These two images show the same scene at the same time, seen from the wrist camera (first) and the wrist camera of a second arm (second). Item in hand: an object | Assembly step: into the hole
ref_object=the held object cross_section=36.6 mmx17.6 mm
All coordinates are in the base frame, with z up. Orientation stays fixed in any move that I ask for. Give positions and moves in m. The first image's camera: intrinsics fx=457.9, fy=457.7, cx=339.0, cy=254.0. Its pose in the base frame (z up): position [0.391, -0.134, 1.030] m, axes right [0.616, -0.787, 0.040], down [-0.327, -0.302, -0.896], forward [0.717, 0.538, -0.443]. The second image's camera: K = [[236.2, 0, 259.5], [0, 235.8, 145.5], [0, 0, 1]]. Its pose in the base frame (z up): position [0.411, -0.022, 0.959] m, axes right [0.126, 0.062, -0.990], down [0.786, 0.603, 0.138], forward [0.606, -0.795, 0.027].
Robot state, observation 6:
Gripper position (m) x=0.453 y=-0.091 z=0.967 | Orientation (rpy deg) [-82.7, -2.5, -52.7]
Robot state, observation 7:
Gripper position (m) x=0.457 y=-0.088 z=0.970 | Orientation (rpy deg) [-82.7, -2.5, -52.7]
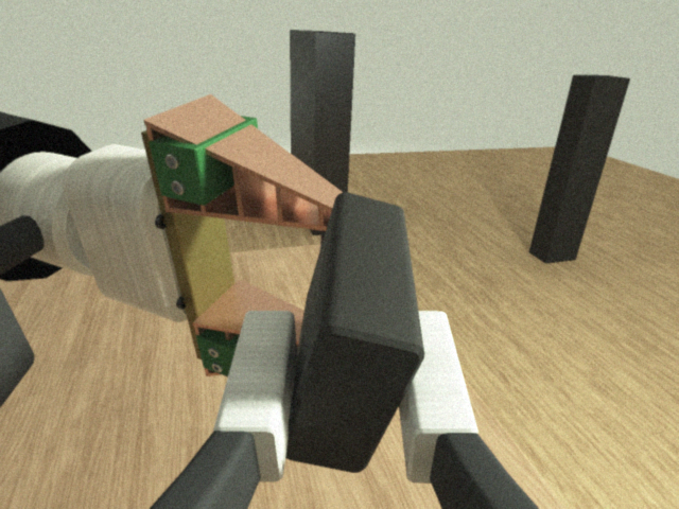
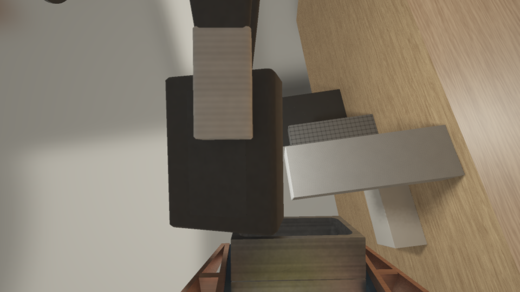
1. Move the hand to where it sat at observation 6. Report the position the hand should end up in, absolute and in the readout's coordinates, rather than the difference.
x=0.453 y=-0.091 z=0.967
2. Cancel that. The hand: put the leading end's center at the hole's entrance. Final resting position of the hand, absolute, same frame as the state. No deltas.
x=0.463 y=-0.088 z=0.948
